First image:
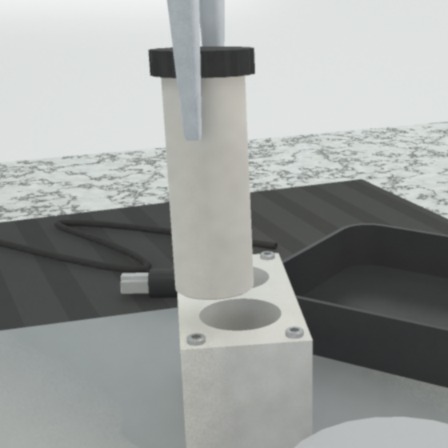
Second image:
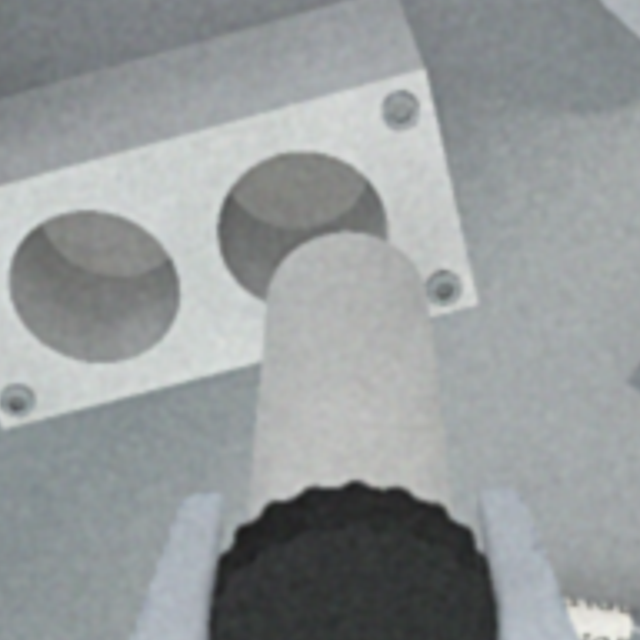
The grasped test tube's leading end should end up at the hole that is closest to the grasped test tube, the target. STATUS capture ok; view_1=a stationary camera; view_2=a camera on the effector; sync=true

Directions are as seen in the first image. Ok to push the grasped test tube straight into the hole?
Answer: Not yet. Swing the grasped test tube's rear end 3.4° toward the camera, pivoting on its tip. Move the grasped test tube 9 mm right and 5 mm away from the camera. Then guide it straight in.
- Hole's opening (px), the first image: (240, 313)
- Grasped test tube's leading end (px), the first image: (215, 288)
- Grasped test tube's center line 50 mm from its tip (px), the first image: (207, 149)
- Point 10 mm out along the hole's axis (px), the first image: (239, 288)
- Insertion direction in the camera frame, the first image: [-0.01, 0.93, 0.35]
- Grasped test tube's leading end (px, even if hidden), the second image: (347, 303)
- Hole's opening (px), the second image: (303, 234)
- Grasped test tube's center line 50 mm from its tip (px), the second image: (350, 474)
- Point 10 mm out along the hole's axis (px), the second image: (305, 258)
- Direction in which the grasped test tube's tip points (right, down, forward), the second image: [-0.03, -0.59, 0.80]
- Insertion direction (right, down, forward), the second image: [-0.09, -0.57, 0.81]
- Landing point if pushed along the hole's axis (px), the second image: (343, 272)
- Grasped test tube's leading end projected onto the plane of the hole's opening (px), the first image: (216, 320)
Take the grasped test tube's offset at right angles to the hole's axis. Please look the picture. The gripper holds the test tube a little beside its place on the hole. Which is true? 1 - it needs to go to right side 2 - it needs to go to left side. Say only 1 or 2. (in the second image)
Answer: 2
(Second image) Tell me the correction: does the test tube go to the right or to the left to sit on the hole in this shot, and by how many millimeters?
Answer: To the left, 6 millimeters
